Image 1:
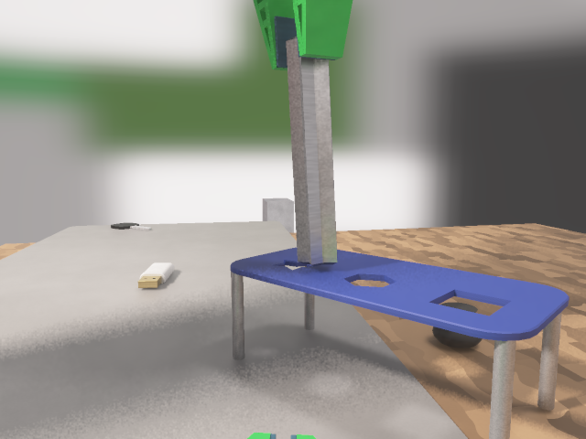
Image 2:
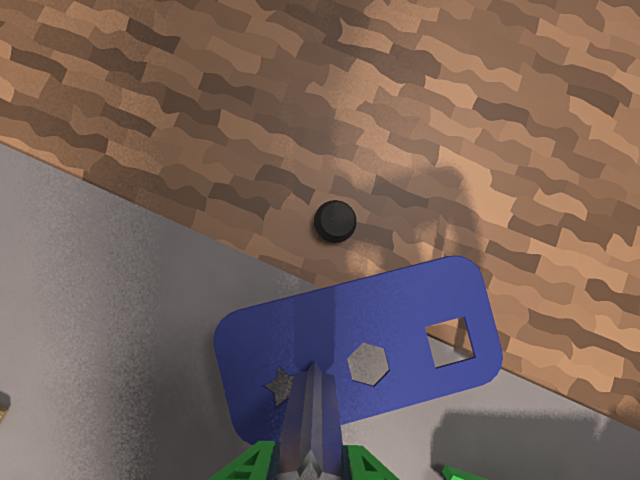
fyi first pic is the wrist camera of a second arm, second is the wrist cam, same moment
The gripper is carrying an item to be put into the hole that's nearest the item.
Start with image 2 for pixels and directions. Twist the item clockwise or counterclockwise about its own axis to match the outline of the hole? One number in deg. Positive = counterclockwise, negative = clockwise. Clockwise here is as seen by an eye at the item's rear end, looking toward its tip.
17
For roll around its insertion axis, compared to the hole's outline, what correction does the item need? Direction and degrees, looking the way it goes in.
Counterclockwise 17°
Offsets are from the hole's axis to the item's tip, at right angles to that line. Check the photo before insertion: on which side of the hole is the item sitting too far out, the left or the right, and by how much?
The right, 12.0 mm
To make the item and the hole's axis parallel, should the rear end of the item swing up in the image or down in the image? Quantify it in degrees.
Up, 1 degree
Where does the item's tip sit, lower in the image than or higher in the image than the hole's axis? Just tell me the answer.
Higher
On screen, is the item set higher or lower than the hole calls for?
higher
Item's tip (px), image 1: (319,263)
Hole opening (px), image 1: (295,264)
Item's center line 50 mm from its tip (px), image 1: (313,133)
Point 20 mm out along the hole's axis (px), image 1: (295,215)
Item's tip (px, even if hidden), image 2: (314,380)
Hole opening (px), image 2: (284,387)
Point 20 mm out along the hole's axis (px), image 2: (283,402)
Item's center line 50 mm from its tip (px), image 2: (311,427)
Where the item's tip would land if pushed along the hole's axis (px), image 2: (313,378)
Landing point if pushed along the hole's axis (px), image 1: (319,269)
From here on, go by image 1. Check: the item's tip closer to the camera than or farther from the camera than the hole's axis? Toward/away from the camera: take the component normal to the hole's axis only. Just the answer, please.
Closer
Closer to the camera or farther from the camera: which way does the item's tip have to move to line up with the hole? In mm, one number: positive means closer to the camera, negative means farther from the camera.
-7.9
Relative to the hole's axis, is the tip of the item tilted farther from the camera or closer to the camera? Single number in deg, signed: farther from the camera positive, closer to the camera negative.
-3
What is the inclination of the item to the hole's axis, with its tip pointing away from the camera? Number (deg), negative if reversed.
-3
